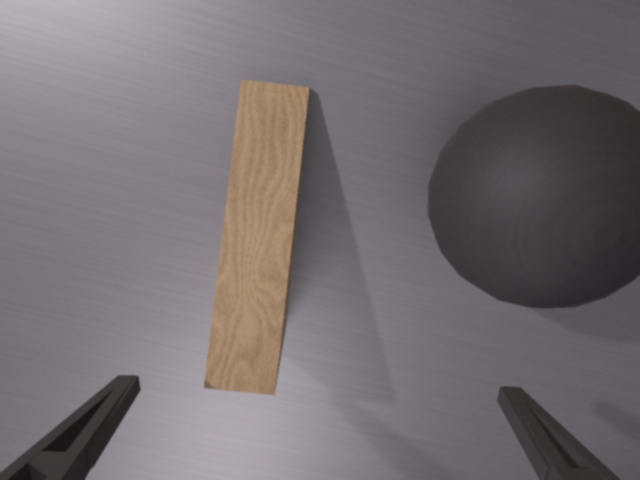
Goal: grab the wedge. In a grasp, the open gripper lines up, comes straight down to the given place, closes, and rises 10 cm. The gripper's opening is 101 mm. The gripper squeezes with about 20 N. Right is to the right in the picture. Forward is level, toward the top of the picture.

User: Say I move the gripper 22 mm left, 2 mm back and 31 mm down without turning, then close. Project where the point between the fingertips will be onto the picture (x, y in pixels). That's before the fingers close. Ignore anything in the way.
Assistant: (258, 333)

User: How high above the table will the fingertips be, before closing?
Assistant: 26 mm

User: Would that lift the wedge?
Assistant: Yes

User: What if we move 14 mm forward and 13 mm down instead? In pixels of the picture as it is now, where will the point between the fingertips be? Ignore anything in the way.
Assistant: (319, 319)

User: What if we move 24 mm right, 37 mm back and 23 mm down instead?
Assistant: (386, 428)

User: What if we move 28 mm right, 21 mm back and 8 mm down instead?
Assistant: (407, 424)

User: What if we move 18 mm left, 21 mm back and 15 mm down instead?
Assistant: (264, 407)

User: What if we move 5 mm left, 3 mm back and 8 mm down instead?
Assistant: (302, 378)

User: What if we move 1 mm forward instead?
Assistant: (318, 383)
